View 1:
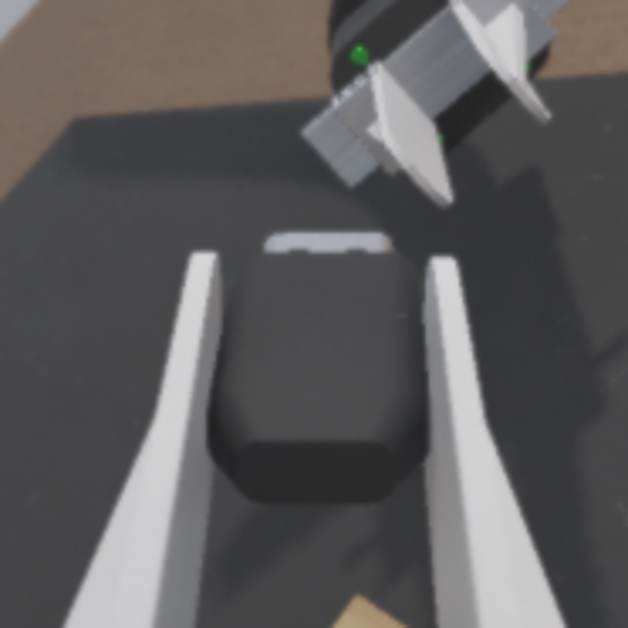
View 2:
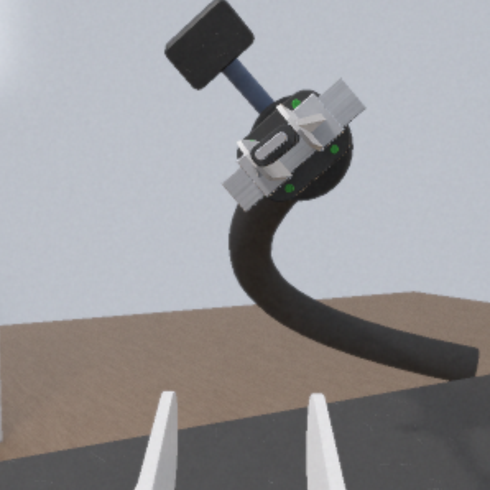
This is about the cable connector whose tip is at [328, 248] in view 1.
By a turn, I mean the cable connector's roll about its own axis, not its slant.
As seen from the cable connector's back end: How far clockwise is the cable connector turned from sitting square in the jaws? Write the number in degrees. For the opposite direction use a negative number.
-2

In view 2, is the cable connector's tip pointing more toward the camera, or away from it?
Toward

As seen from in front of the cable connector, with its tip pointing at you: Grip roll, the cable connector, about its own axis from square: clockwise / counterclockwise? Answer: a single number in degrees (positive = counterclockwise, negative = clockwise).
-2
